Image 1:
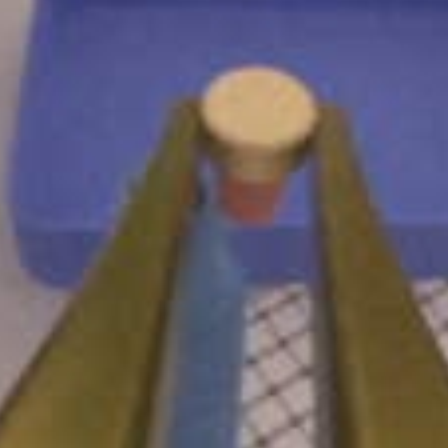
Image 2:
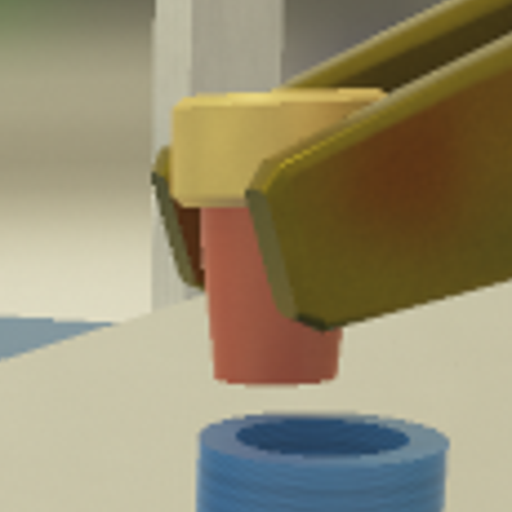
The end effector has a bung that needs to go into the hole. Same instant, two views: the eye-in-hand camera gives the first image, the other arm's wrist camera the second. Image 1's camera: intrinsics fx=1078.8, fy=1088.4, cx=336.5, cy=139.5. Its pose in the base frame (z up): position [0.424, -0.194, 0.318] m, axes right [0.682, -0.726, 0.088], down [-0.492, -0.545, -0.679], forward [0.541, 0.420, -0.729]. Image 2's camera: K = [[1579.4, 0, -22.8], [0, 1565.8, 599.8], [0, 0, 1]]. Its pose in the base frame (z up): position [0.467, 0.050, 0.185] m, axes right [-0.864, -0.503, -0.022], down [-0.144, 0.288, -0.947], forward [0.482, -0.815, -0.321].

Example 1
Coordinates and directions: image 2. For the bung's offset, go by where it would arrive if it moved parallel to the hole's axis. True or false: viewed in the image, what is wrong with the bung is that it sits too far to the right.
False
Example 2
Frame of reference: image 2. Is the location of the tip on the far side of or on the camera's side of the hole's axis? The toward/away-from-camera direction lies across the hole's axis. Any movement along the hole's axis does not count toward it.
Far side
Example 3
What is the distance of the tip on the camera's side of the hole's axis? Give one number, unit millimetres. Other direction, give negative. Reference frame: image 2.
-15.5
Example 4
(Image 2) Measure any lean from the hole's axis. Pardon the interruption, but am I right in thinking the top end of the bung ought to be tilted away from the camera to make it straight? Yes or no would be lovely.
No
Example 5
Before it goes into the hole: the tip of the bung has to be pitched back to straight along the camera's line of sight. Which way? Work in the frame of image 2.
Away from the lens
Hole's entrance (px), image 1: [167, 196]
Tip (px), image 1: [248, 202]
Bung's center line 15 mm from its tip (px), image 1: [254, 150]
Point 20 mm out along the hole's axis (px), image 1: [164, 126]
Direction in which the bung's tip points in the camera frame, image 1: [-0.14, 0.68, 0.72]
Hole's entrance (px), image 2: [321, 437]
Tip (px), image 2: [275, 377]
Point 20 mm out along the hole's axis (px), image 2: [332, 211]
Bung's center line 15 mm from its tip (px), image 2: [277, 223]
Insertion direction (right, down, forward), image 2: [0.02, 0.95, 0.32]
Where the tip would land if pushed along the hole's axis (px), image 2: [274, 401]
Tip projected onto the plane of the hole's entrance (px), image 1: [247, 210]
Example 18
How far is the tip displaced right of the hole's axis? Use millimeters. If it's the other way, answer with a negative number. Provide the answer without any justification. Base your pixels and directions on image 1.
15.8
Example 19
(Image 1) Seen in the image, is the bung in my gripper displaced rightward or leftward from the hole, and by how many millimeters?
Rightward, 15.8 mm
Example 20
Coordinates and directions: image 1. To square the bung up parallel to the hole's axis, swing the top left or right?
Left
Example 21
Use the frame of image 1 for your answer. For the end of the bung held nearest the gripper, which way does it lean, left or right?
right
